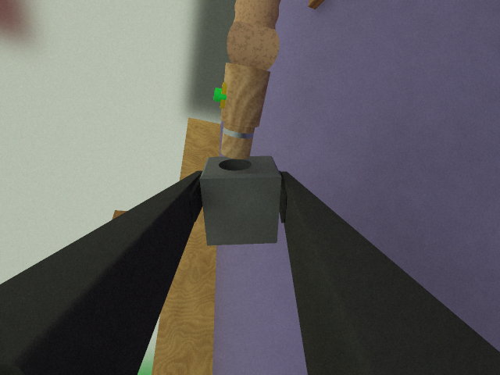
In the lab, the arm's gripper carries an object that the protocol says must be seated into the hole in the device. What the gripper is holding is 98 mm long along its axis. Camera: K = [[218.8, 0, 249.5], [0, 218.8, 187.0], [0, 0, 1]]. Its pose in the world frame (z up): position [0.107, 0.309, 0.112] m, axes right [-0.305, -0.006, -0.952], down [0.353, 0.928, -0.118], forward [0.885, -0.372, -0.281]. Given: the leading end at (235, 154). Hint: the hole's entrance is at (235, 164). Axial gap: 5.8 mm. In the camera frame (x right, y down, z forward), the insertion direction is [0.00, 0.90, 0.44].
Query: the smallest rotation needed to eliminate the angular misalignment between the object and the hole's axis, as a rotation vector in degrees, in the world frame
[-6, 7, 2]

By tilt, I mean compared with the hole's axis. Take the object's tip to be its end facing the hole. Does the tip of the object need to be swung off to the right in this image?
Yes.

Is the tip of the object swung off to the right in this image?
No.

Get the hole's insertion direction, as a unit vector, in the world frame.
[0.71, 0.67, -0.23]

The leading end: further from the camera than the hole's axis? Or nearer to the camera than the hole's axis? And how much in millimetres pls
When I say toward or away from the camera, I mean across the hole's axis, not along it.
further, 2.0 mm

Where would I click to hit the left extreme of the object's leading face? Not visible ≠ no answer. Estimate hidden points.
(221, 152)

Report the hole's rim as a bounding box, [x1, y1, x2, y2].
[218, 159, 251, 170]

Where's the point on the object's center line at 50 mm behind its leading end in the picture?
(249, 62)

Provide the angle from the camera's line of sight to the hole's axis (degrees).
70°

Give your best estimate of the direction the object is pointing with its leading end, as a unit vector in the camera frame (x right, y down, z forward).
[-0.17, 0.88, 0.44]

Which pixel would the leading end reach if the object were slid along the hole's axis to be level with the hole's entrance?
(235, 163)

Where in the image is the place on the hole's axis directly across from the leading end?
(235, 155)
